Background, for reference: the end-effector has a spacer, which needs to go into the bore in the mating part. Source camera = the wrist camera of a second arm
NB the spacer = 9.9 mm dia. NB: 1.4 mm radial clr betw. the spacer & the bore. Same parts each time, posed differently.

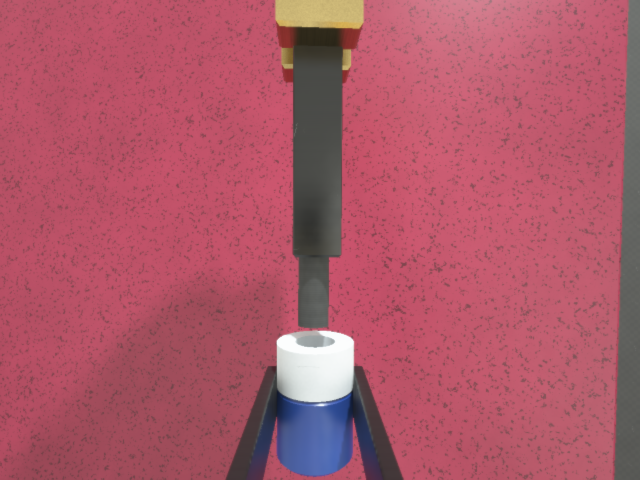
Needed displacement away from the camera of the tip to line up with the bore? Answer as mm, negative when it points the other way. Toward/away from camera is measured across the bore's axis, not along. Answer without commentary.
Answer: -2.5
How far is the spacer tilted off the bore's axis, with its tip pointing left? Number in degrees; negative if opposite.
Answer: 0
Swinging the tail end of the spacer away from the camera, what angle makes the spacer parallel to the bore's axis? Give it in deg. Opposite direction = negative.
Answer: -5
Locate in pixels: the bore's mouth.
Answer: [315, 341]

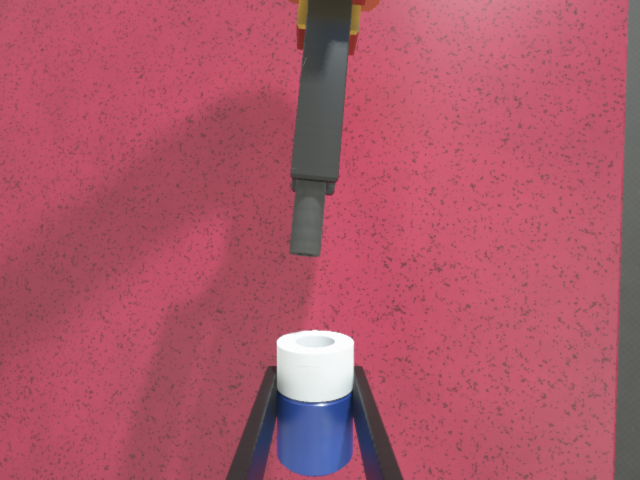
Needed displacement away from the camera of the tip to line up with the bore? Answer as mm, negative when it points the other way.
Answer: -1.4
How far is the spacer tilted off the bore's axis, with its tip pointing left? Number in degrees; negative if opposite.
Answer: 5
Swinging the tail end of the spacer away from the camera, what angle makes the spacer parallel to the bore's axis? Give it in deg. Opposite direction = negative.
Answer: -11
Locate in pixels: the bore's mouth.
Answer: [315, 341]

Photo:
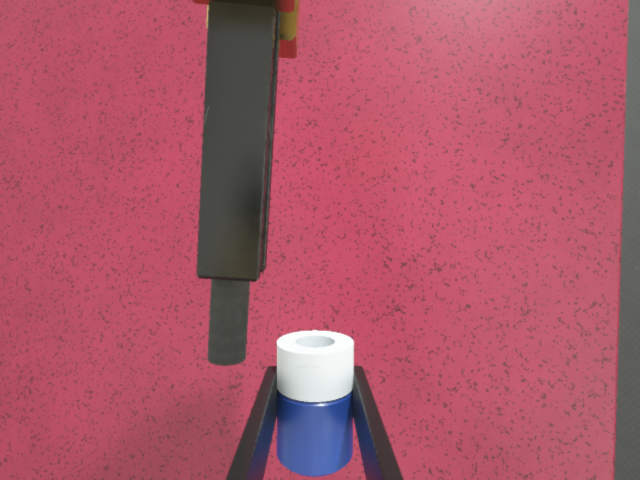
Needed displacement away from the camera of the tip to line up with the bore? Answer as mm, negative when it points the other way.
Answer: 15.1
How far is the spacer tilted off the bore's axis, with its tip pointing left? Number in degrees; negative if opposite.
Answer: 3
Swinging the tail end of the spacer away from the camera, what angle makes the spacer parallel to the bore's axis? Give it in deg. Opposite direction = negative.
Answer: 3
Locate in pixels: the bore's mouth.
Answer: [315, 341]

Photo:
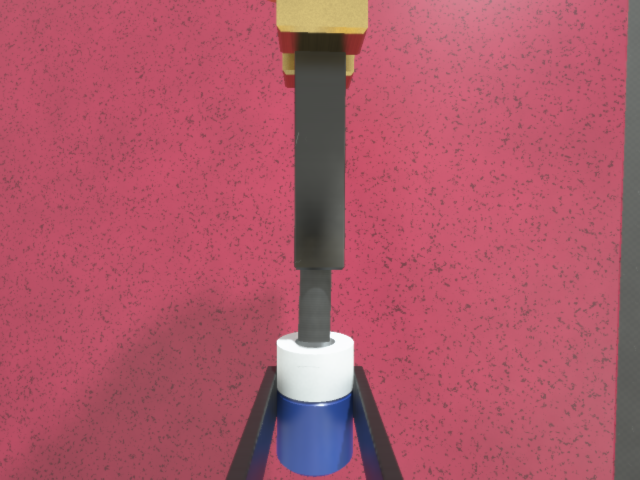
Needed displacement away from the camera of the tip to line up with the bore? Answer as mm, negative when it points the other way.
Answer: 3.5
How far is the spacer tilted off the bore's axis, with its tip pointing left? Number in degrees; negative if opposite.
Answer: 1
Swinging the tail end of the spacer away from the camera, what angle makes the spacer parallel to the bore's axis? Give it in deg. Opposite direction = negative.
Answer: -11
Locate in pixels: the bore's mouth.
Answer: [315, 341]

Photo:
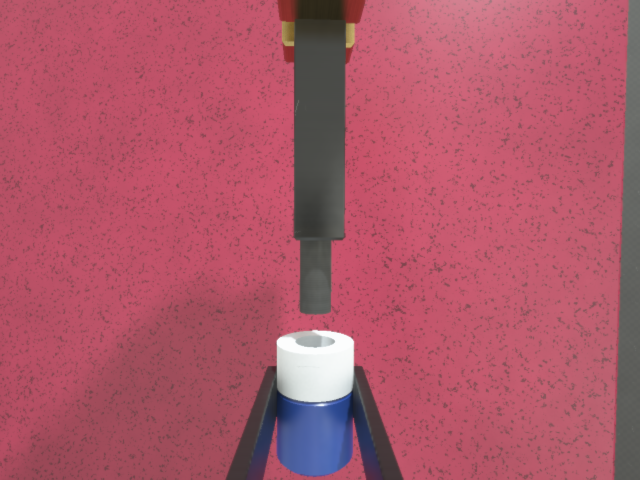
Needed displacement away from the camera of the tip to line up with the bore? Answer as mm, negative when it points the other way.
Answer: 0.0
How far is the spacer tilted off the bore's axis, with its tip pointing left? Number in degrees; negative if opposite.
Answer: 0
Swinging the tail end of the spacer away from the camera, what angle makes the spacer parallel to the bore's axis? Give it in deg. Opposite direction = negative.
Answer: 0
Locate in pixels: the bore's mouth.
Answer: [315, 341]

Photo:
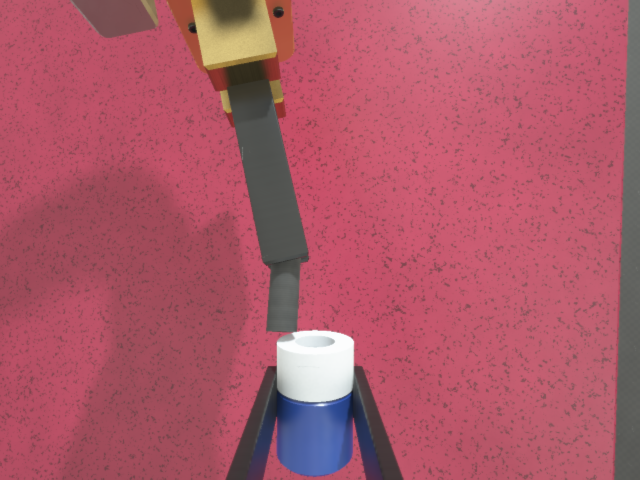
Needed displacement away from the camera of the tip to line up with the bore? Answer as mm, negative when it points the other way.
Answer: -2.3
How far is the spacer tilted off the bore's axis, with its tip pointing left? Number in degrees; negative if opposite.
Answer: 3
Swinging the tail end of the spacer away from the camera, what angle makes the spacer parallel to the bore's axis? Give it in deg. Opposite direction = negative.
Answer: -18
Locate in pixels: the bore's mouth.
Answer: [315, 341]

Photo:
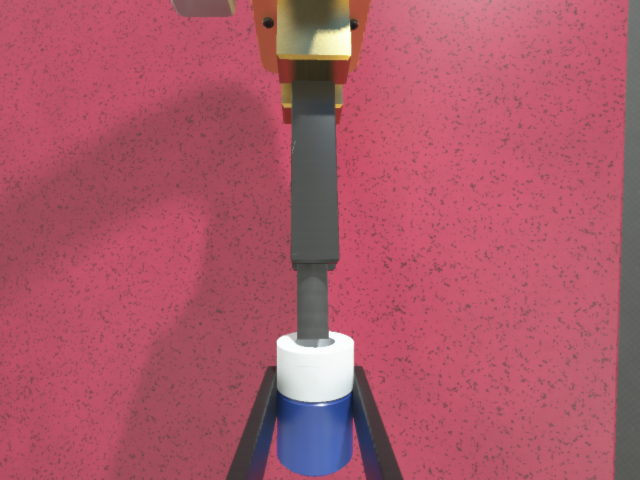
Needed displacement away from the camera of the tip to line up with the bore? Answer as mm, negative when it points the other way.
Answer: 2.5
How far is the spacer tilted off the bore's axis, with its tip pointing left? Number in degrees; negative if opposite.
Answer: -1
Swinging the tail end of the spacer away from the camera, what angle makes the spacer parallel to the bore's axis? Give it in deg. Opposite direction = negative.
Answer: -16
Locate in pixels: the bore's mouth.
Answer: [315, 341]

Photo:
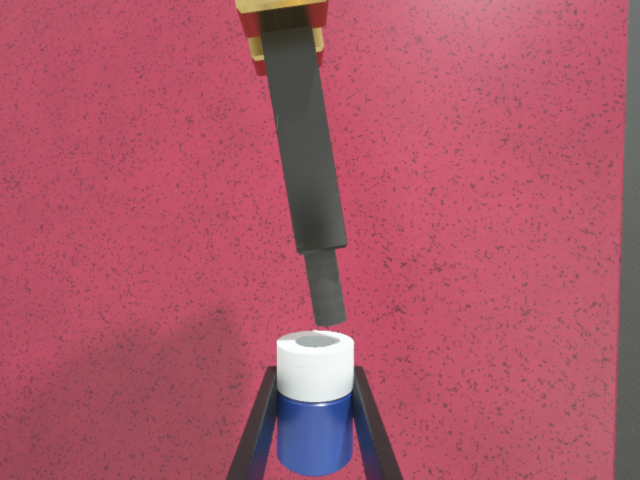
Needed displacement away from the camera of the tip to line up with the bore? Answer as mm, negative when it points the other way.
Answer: 1.7
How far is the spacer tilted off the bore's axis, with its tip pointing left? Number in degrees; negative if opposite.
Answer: -10
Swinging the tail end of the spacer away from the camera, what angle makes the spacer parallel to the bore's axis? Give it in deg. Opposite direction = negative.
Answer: 0
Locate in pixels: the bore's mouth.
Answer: [315, 341]
